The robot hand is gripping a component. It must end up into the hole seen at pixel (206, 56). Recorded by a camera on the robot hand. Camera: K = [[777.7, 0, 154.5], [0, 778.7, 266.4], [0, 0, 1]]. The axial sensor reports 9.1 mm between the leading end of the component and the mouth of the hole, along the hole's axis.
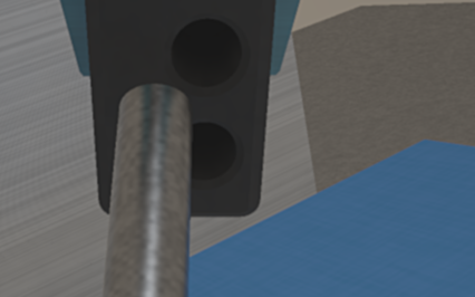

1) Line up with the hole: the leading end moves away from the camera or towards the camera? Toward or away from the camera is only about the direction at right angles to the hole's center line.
towards
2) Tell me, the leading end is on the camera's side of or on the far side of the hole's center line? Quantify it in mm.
4.0 mm to the far side
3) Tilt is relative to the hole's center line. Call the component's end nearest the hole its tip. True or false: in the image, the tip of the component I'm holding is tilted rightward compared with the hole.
True
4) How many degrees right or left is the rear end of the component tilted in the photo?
2° left.
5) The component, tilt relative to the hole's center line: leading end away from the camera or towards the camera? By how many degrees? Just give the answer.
20° towards
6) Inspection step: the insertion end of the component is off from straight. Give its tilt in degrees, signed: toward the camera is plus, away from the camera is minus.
20°
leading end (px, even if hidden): (156, 105)
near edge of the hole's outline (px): (206, 21)
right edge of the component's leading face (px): (185, 105)
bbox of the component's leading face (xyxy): [127, 84, 185, 126]
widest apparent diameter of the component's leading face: 58 px
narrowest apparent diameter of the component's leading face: 42 px
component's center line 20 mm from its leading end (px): (150, 210)
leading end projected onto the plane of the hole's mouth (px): (157, 81)
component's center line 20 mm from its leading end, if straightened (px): (153, 171)
